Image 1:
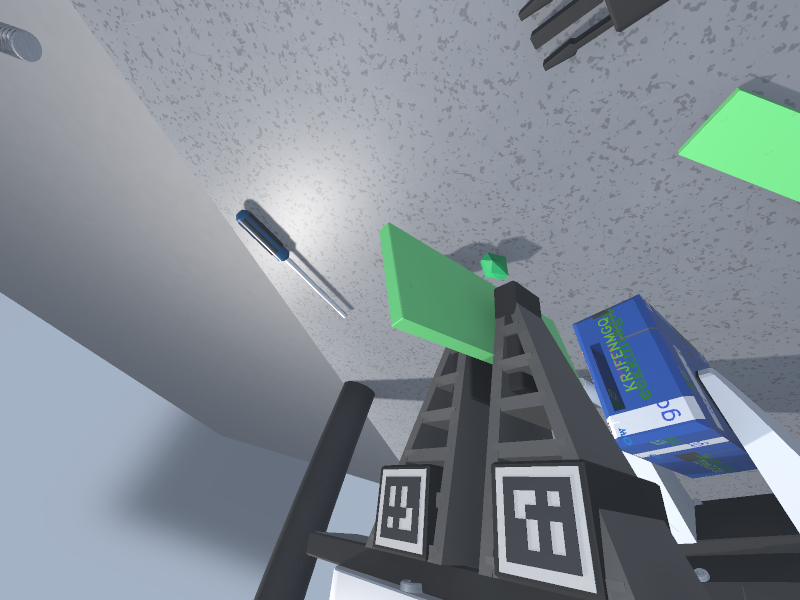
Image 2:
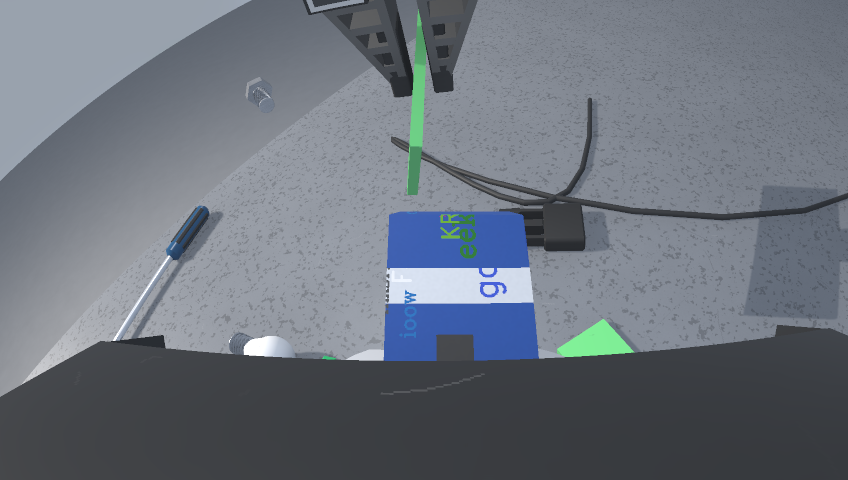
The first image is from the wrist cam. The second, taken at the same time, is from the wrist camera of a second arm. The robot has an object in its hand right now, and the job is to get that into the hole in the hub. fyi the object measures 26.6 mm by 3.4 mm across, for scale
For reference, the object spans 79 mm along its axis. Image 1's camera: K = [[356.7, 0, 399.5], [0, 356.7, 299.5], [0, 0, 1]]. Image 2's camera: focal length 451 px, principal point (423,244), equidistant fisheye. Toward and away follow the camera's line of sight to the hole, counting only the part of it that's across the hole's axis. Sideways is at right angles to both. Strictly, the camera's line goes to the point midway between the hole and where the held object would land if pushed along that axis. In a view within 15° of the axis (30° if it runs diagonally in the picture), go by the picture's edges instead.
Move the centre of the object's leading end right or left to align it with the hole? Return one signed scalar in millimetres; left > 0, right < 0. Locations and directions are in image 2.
-2.1

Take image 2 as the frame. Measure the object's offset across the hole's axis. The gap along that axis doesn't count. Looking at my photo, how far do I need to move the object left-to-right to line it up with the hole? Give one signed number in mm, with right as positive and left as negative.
+2.1 mm

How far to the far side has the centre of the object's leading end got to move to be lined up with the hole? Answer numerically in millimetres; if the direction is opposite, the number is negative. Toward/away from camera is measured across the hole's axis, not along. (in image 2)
0.6

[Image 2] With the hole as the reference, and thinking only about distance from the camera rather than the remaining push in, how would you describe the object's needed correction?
Further from the camera

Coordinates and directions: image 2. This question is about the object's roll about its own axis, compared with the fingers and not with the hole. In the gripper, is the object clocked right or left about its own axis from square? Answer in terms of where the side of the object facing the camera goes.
Right

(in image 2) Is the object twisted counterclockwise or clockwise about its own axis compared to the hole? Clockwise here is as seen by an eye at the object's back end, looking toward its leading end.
Counterclockwise

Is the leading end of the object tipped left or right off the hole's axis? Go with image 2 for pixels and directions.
Left

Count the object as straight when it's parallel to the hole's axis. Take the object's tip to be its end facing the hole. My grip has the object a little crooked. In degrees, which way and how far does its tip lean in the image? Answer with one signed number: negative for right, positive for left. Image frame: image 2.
1.7°

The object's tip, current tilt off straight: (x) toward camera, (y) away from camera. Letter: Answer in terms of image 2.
y

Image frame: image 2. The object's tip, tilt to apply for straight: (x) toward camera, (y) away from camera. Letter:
x

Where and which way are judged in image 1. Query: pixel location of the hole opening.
(606,375)

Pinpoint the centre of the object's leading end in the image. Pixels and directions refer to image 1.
(563,355)

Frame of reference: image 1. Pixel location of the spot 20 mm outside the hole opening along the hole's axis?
(580,358)

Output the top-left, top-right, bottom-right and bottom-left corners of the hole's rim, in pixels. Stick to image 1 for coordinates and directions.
(589,345), (599,342), (625,408), (614,411)

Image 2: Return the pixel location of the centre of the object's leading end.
(413,173)

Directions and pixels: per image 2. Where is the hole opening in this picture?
(420,259)

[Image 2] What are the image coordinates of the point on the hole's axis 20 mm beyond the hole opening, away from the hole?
(420,196)

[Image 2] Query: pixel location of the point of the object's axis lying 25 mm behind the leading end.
(417,107)

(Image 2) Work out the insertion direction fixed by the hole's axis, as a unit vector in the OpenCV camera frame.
[0.00, 0.88, -0.48]

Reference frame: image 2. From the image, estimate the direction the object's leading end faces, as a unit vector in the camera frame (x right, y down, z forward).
[-0.03, 0.92, -0.39]

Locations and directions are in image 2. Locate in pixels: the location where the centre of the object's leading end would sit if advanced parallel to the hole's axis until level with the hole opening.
(412,258)

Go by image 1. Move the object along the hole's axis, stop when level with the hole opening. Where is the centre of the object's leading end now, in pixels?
(601,378)

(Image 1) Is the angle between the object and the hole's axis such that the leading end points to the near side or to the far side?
Far side

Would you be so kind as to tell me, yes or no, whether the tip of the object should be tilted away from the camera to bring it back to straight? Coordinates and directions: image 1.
No
